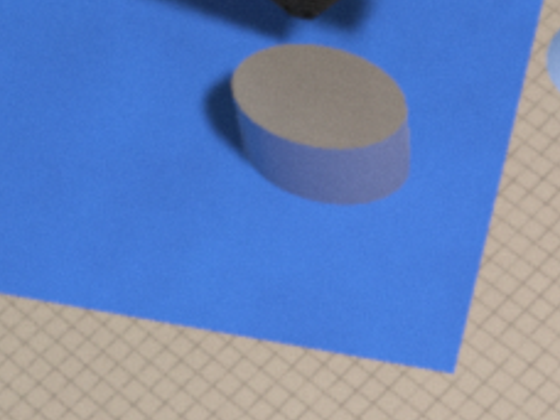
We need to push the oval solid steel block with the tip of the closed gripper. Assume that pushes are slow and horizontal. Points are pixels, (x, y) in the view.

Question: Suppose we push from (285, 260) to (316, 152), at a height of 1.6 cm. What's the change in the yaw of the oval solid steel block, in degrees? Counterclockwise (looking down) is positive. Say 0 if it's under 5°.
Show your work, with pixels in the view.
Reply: In the view, it goes mostly up.
The center of mass is at (322, 124). Projected to the push's height, it's at (323, 131).
The push's line passes through the center of mass.
Pushing up, through the center of mass, slides it with almost no turn.
Answer: 0
